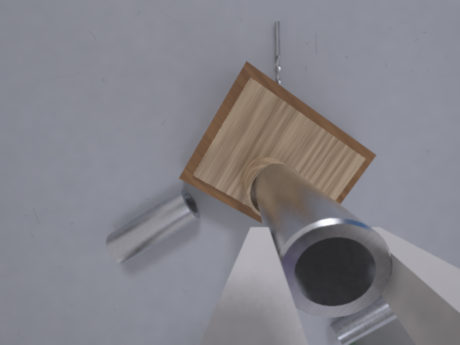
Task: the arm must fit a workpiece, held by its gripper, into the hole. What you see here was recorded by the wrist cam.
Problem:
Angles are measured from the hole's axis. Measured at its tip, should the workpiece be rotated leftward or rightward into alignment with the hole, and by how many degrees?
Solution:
Leftward, 8°
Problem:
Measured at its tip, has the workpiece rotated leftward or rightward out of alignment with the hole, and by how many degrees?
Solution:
Rightward, 8°
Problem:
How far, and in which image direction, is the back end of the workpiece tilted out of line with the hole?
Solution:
8° to the left
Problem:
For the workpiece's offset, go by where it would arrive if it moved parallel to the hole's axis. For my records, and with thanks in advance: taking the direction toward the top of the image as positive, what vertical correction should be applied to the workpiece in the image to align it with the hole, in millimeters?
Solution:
-4.5 mm
